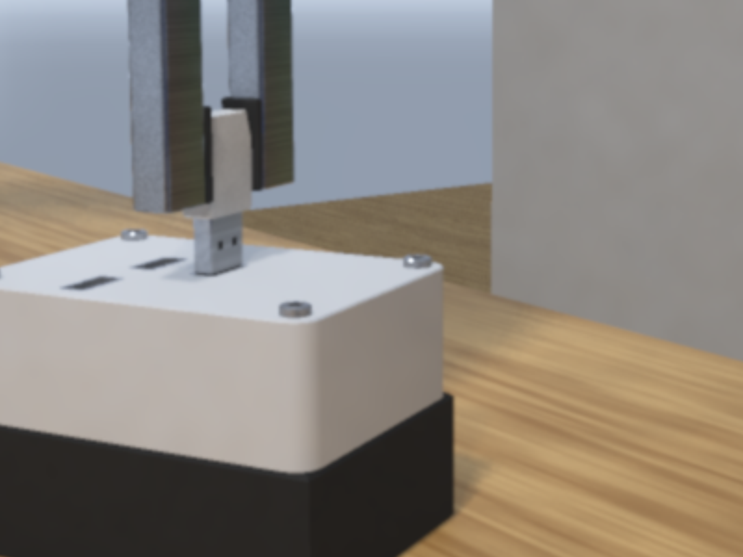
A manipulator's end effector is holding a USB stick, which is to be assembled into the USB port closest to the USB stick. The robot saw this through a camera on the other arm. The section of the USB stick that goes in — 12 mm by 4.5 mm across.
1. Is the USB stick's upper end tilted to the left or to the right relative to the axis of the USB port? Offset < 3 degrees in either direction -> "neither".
neither
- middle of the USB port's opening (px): (219, 269)
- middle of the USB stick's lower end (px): (218, 269)
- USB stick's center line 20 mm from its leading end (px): (217, 175)
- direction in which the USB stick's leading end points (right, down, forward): [0.00, 0.99, 0.14]
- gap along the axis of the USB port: 0.2 mm
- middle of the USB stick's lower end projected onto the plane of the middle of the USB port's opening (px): (218, 269)
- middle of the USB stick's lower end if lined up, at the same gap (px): (219, 269)
